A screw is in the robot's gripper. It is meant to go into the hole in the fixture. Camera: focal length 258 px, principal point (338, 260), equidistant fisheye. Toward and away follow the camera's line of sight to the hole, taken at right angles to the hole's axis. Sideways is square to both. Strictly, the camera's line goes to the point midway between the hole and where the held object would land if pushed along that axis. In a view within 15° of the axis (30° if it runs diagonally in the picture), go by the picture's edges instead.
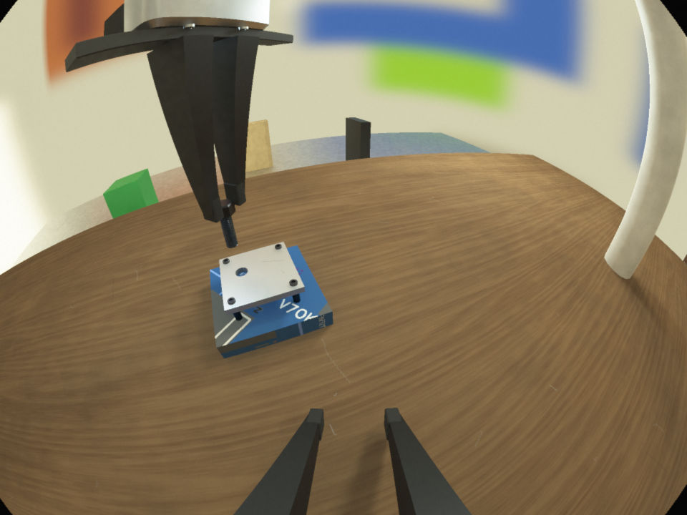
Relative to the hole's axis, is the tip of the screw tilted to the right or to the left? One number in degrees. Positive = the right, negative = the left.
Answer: -2

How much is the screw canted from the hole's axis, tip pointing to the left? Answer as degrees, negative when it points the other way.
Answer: 2

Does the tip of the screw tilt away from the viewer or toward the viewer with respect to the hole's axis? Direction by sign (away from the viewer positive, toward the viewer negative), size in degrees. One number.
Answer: -2

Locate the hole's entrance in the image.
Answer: (241, 271)

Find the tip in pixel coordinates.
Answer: (232, 245)

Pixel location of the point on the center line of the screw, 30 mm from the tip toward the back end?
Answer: (222, 203)

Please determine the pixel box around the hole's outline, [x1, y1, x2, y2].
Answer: [235, 267, 247, 276]

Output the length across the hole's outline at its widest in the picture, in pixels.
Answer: 13 px

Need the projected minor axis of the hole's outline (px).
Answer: 8 px

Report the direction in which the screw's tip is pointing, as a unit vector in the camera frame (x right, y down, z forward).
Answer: [0.00, 0.79, 0.61]

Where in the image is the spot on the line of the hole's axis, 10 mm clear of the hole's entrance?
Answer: (237, 260)

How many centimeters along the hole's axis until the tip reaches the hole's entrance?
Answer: 2.1 cm

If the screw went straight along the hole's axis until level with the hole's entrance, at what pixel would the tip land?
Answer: (240, 269)

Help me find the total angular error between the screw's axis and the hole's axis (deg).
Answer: 2 deg
